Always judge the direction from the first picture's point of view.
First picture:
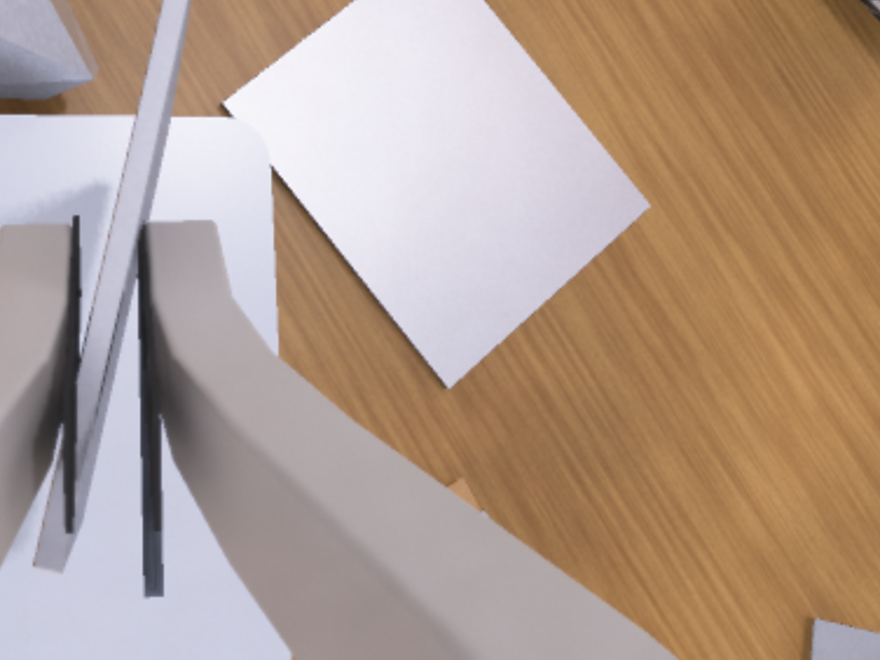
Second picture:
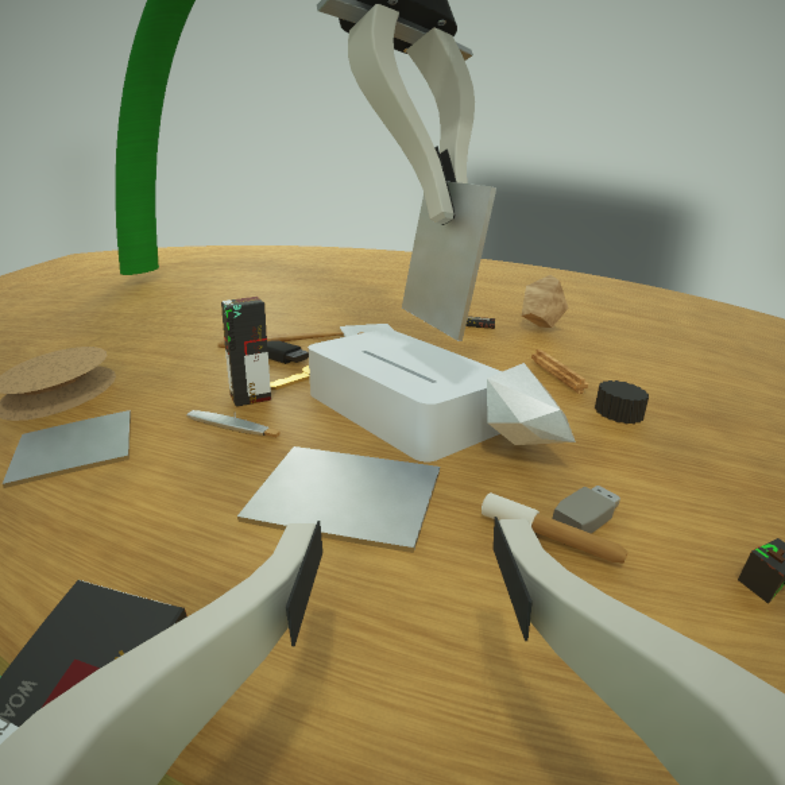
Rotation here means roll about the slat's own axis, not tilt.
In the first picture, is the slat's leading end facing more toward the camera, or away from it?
away
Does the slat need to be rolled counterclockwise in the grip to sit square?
yes
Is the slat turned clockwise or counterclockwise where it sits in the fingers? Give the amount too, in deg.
14° clockwise
